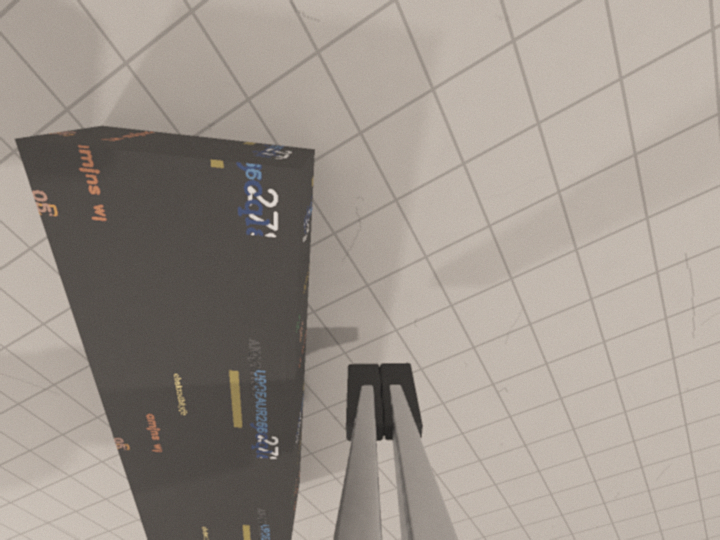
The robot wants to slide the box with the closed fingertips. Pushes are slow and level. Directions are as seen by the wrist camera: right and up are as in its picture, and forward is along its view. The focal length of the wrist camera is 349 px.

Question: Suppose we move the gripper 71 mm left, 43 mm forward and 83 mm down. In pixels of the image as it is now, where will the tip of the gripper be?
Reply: (227, 516)

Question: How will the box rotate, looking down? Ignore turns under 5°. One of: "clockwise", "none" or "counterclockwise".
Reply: clockwise

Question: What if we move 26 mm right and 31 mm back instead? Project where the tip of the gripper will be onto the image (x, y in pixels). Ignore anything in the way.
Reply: (481, 403)

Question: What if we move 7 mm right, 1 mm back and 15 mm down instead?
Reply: (399, 412)
